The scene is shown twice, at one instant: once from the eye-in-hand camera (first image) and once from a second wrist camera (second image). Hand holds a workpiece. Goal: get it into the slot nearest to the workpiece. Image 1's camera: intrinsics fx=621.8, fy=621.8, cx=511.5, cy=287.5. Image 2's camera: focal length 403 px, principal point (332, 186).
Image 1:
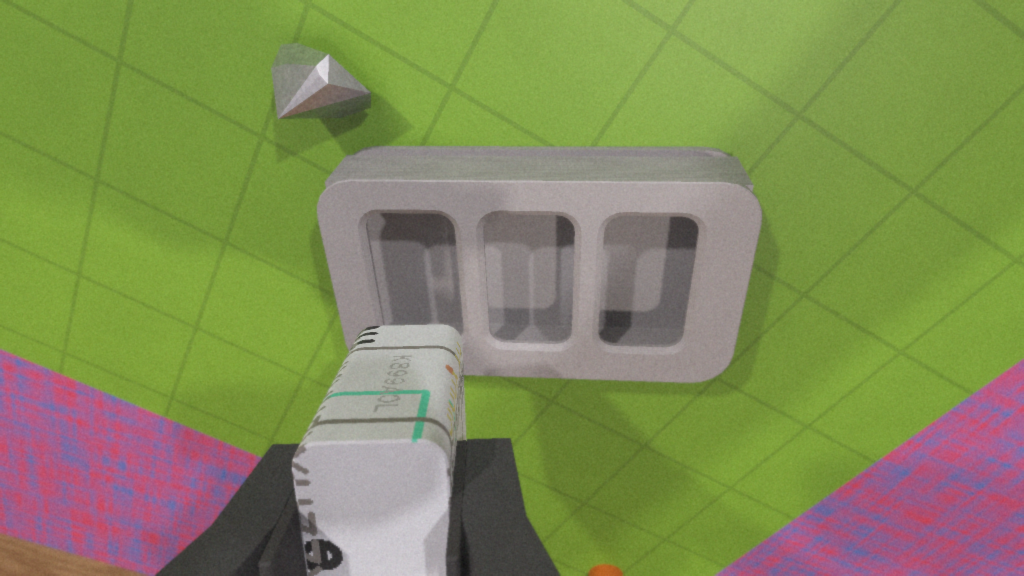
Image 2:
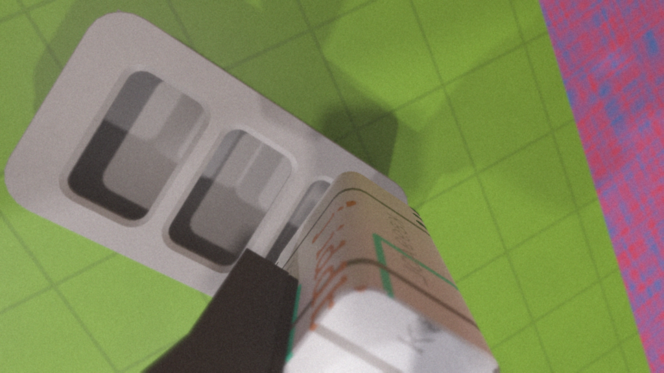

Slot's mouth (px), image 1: (416, 283)
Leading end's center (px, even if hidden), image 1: (413, 409)
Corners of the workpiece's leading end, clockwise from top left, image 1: (356, 327), (460, 324), (466, 483), (371, 486)
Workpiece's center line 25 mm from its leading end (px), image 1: (400, 465)
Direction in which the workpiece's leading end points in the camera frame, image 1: [-0.03, -0.31, 0.95]
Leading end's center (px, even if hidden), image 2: (335, 260)
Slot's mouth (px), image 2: (313, 246)
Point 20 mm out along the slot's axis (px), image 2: (325, 263)
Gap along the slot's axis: 47.8 mm
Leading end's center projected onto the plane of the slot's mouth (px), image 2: (305, 218)
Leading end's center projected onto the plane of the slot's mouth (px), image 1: (445, 303)
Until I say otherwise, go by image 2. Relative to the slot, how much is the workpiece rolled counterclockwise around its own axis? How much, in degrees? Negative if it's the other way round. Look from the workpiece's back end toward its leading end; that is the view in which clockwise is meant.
-0.6
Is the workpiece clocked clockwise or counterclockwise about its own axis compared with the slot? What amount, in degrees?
0.6 degrees clockwise
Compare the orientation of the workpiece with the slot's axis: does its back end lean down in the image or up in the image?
Down
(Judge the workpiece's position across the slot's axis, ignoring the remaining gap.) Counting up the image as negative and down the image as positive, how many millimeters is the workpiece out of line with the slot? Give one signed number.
-11.2 mm
